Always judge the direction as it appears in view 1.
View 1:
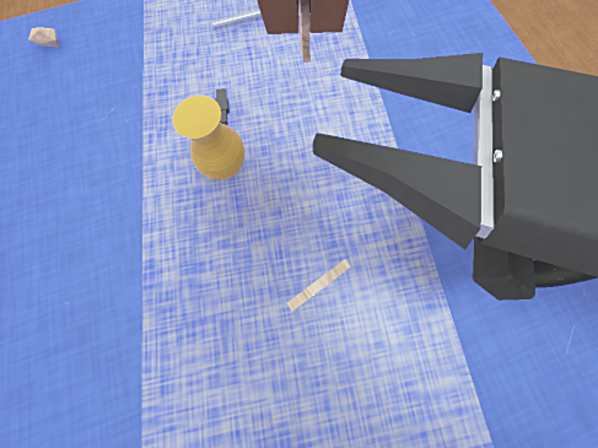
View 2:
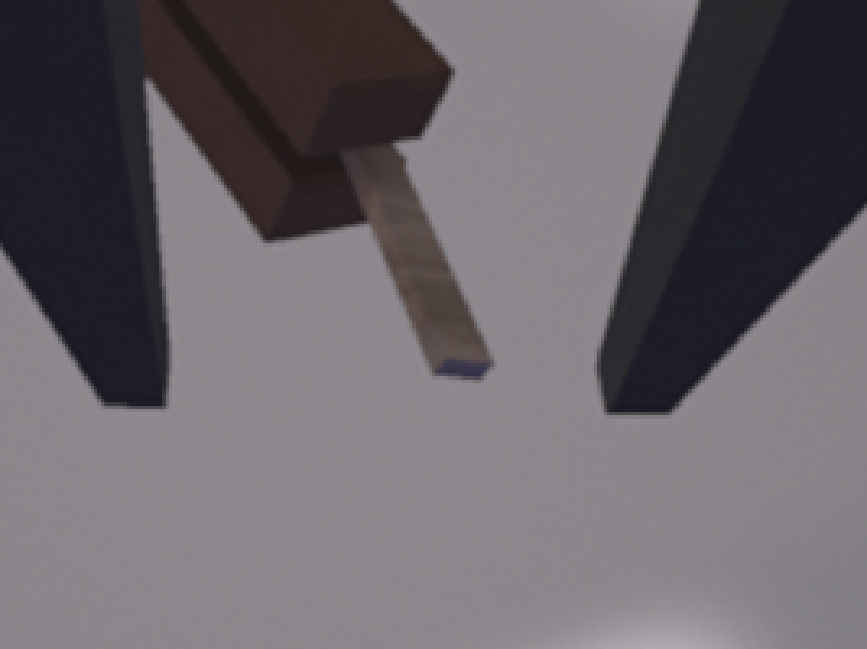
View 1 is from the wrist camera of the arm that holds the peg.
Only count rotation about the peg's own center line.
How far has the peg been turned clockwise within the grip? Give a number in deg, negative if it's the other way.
-9

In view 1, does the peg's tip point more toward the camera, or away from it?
away
